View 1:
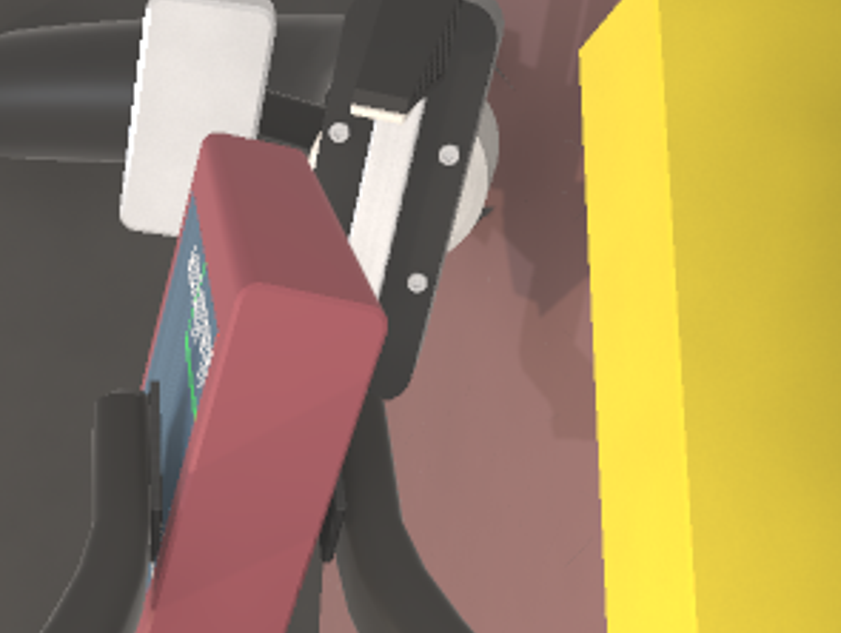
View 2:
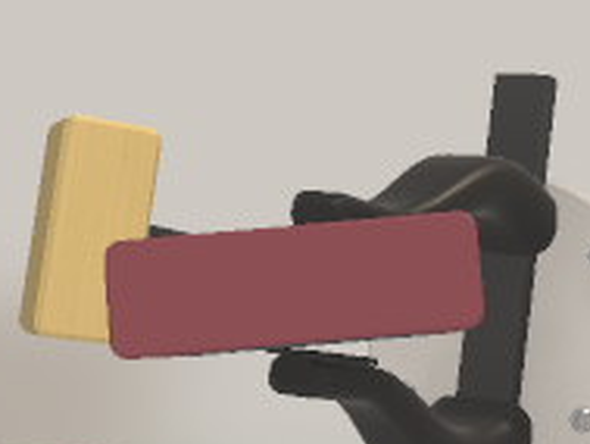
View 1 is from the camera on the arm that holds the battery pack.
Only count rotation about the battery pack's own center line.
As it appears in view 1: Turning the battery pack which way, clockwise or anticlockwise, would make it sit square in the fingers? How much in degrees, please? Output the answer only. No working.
12° anticlockwise

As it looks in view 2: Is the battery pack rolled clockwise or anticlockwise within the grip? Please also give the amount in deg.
12° anticlockwise
